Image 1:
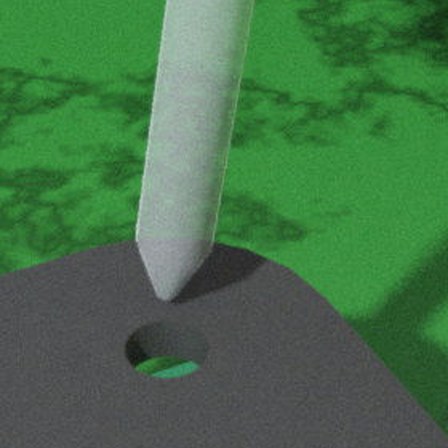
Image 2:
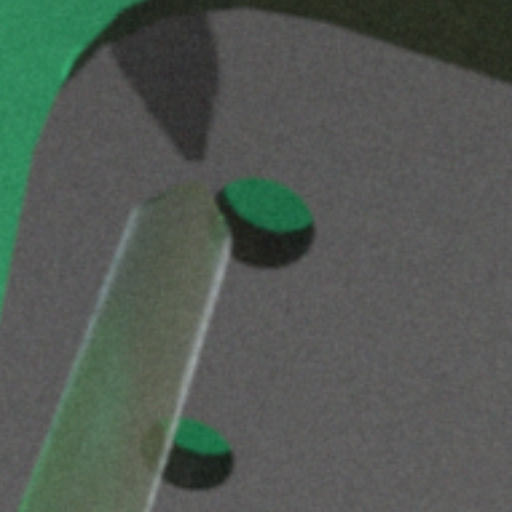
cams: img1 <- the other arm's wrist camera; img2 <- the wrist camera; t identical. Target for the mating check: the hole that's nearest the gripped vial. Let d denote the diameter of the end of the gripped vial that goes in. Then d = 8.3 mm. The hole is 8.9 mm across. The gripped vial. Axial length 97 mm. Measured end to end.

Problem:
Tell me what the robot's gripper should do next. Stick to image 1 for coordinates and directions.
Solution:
Tilt the gripped vial's back end 8° to the left, pivoting on its tip. Shift the gripped vial 6 mm toward the viewer. Then guide it straight in.
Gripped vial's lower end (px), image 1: (166, 293)
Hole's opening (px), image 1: (166, 348)
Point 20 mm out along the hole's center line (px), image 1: (161, 196)
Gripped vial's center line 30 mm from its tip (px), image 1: (201, 58)
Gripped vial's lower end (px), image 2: (194, 191)
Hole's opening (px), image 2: (260, 224)
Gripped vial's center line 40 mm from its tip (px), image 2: (90, 493)
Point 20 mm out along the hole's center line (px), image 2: (197, 384)
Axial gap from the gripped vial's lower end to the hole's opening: 2 mm
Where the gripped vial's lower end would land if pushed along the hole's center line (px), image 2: (201, 175)
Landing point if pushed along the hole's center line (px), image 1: (166, 309)
